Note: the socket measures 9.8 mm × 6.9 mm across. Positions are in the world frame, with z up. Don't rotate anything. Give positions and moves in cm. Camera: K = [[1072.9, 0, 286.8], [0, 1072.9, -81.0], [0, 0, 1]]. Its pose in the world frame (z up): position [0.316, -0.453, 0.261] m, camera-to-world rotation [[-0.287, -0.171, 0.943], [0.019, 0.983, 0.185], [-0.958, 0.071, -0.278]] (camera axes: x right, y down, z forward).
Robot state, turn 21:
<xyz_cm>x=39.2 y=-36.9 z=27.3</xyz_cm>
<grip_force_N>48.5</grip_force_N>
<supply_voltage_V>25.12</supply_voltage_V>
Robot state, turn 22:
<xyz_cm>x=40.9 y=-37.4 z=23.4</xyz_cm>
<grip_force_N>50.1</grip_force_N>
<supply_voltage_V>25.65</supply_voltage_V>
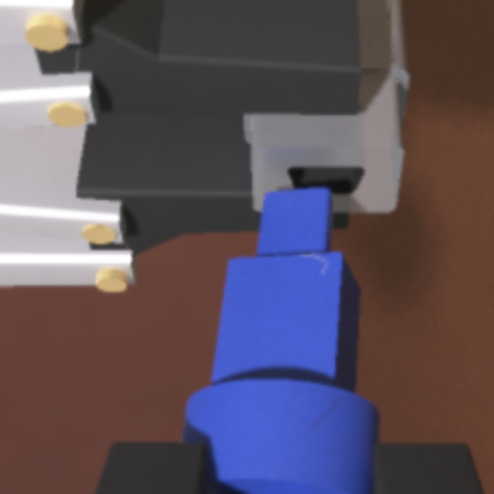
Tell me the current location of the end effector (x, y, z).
x=40.9 y=-37.4 z=23.4

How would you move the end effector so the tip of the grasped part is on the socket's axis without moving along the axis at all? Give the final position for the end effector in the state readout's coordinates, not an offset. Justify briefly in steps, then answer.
Now at x=40.9 y=-37.4 z=23.4
Move by x=-0.1 y=0.0 z=-0.3
x: 40.9 - 0.1 = 40.8
y: -37.4 + 0.0 = -37.4
z: 23.4 - 0.3 = 23.1
Answer: x=40.8 y=-37.4 z=23.1
